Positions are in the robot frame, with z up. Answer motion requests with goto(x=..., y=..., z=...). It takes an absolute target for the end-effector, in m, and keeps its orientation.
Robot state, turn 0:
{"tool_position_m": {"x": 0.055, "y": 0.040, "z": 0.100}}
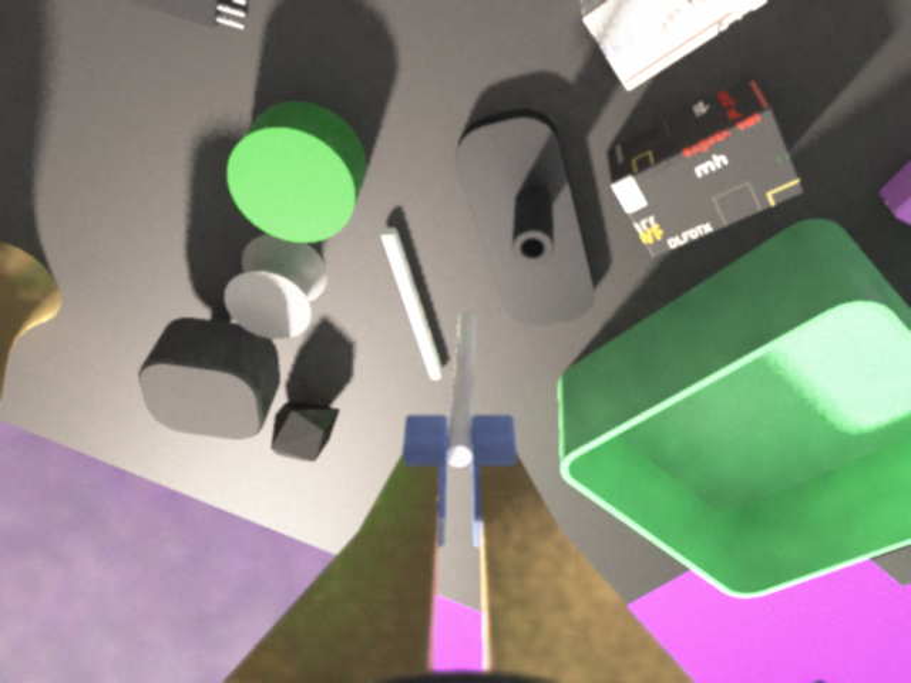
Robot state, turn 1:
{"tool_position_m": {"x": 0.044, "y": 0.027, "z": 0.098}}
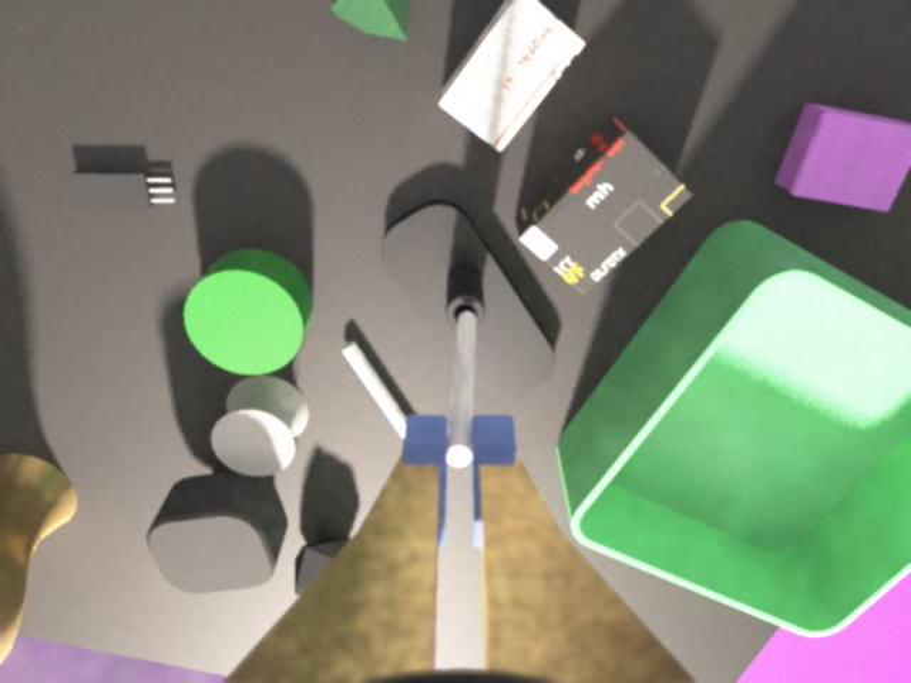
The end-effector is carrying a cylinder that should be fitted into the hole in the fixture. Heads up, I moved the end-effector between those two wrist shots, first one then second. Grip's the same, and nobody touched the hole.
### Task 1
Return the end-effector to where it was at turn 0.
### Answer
goto(x=0.055, y=0.040, z=0.100)
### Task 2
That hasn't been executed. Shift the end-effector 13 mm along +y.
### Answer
goto(x=0.044, y=0.040, z=0.098)
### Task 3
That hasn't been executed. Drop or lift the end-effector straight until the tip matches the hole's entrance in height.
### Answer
goto(x=0.044, y=0.027, z=0.095)
